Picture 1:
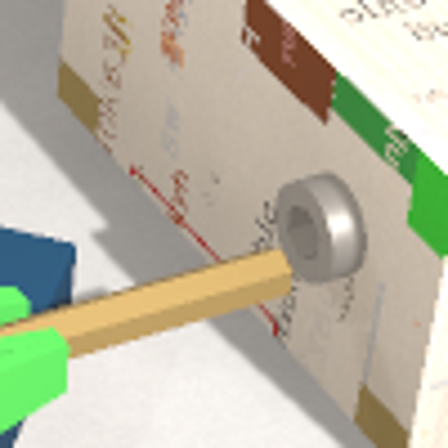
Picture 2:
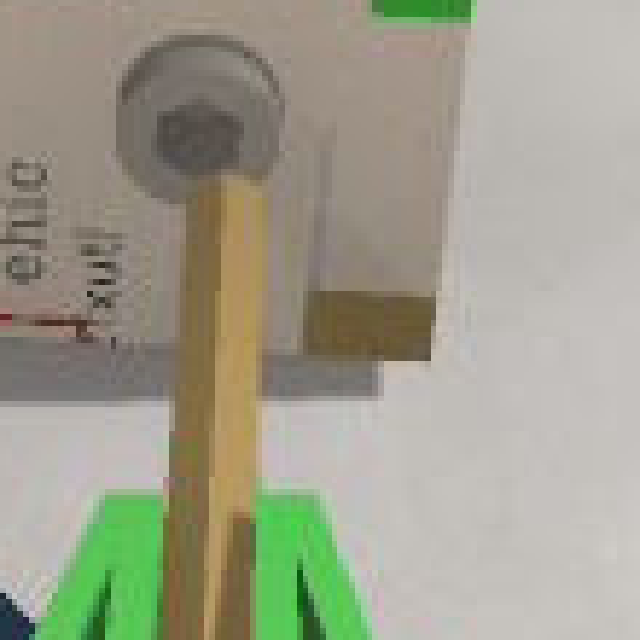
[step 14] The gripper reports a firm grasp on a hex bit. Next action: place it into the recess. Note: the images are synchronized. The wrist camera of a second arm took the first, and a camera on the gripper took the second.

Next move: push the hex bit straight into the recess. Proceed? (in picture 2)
No. Roll the hex bit 4° clockwise, as seen from its rear end. Shift the hex bit 2.1 mm left and 2.1 mm toward the camera. Then push it straight in.

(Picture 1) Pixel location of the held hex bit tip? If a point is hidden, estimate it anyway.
(280, 270)

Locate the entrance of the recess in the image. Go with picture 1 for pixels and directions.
(303, 233)

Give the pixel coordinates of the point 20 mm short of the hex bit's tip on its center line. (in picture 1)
(109, 320)

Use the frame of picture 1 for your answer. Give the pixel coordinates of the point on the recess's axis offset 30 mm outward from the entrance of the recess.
(45, 307)

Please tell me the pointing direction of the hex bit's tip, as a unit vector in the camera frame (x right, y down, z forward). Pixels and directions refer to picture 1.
[0.88, -0.24, 0.41]

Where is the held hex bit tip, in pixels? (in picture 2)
(225, 203)

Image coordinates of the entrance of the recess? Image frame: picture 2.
(197, 139)

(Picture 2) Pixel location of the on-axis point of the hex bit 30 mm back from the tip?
(209, 571)

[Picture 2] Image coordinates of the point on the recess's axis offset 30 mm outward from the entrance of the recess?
(174, 482)

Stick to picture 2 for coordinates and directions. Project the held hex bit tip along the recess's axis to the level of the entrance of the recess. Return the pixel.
(227, 167)

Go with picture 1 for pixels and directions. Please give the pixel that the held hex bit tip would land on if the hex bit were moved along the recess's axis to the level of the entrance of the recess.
(311, 261)
